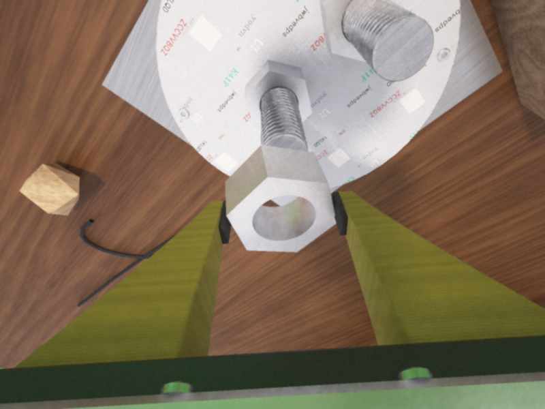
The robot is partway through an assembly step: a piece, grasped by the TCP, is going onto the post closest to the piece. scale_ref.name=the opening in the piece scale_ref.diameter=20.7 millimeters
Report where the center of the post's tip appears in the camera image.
[284, 155]
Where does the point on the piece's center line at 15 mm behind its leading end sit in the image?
[283, 215]
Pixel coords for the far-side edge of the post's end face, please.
[286, 173]
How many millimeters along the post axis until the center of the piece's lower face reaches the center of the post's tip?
19.2 mm
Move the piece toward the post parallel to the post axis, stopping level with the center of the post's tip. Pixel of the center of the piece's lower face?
[274, 156]
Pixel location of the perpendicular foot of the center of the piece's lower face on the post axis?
[288, 185]
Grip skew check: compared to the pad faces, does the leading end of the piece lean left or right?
Left
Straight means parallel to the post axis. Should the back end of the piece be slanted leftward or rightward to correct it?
It should be slanted leftward.
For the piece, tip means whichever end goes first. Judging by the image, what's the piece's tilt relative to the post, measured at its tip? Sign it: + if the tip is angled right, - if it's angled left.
-6°
